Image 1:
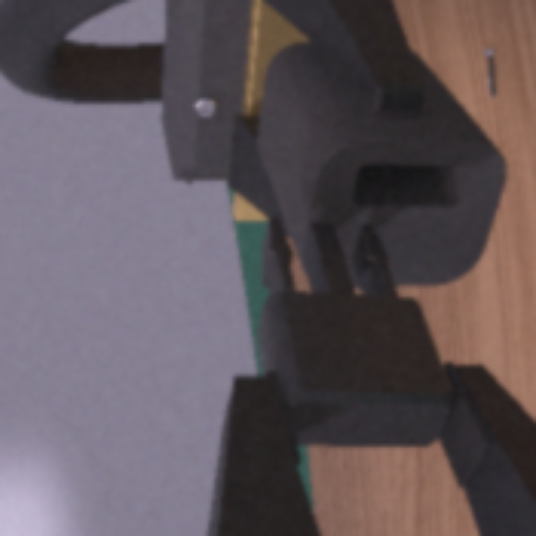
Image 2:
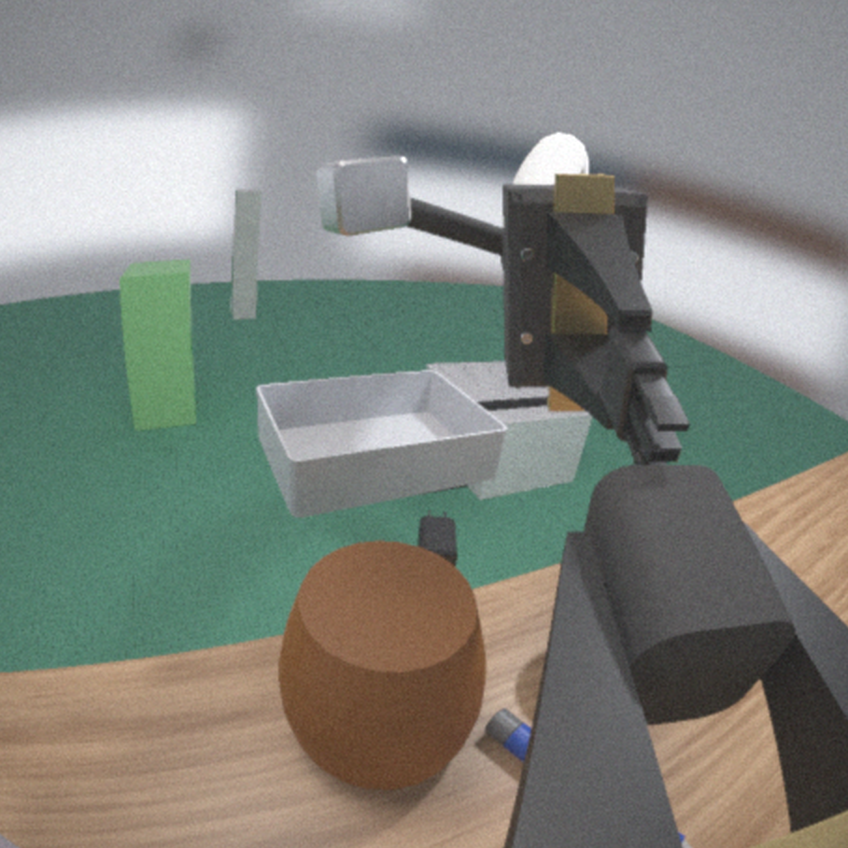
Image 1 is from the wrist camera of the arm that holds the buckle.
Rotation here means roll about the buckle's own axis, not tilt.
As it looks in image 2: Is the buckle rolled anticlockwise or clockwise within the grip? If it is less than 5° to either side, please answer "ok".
ok
